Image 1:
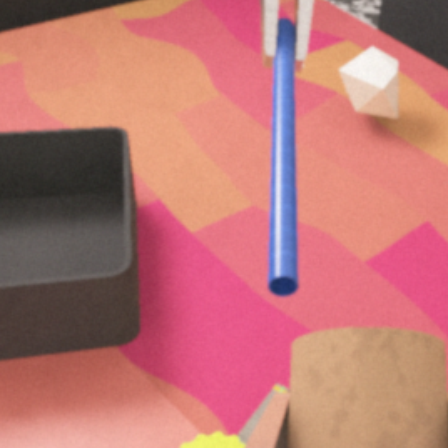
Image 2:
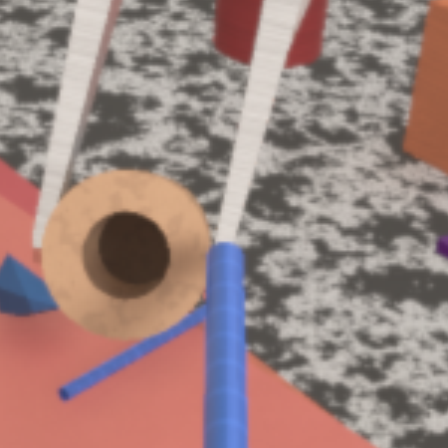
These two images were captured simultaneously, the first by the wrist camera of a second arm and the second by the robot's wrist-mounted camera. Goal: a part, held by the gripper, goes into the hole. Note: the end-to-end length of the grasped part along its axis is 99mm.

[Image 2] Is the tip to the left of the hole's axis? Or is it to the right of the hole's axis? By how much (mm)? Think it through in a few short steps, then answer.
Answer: Tip at (224, 257), hole at (126, 255)
Gap along the axis ≈ 9.7 mm
Pushed straight in, it lands at (224, 254)
Its miss has a component of 98.1 px to the right
Scale that way ≈ 6.54 px/mm
Offset = 98.1 / 6.54 = 15.0 mm
So: Right, 15.0 mm
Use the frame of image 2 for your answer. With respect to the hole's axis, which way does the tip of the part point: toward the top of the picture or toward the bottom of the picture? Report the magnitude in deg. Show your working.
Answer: Tip at (224, 257)
30 mm back along its center line: (225, 374)
If it were straight, that would be at (227, 271)
The difference has a component of 106.3 px toward the bottom of the picture
At about 7.98 px/mm, that's 106.3 / 7.98 = 13.3 mm
Its rear end leans asin(13.3 / 30) = 26° that way, so its tip points toward the top of the picture
So: Up, 26°
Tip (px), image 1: (283, 286)
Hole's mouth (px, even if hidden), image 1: (368, 346)
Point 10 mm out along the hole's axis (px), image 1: (368, 290)
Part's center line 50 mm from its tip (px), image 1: (283, 125)
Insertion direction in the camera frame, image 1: [0.00, 0.91, -0.41]
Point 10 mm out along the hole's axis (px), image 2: (121, 259)
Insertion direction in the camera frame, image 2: [0.00, -0.12, 0.99]
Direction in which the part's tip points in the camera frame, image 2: [0.01, -0.55, 0.83]
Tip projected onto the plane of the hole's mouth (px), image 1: (280, 341)
